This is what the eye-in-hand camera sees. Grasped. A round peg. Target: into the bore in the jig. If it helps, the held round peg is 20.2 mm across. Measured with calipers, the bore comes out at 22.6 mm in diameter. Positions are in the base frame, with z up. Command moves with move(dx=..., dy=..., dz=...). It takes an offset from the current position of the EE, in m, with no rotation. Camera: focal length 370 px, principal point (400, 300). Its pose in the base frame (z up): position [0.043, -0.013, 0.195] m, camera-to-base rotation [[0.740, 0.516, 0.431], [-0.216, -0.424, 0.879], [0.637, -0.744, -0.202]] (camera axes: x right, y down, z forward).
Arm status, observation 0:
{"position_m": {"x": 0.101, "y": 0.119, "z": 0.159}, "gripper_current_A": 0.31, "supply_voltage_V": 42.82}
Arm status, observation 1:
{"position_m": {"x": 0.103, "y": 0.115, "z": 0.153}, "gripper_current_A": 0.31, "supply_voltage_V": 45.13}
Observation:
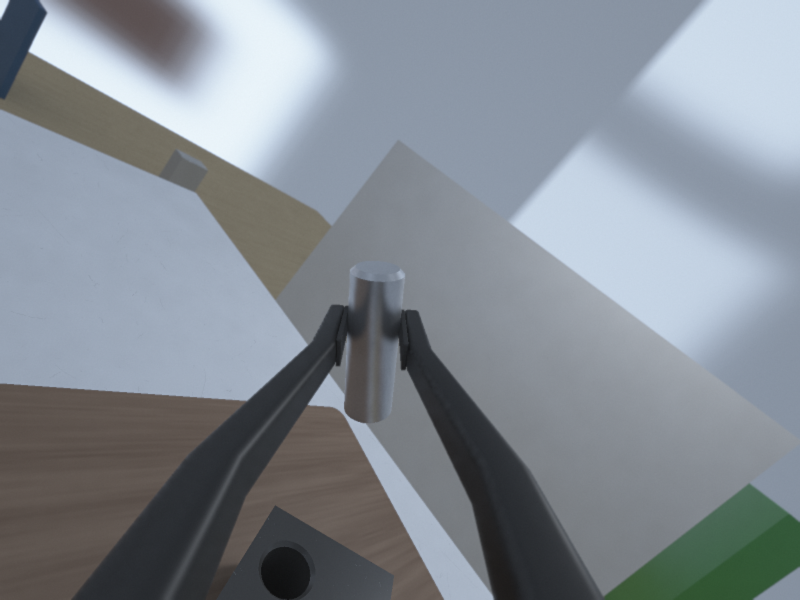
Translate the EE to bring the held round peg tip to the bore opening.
move(dx=0.012, dy=-0.019, dz=-0.075)
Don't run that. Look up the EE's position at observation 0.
{"x": 0.101, "y": 0.119, "z": 0.159}
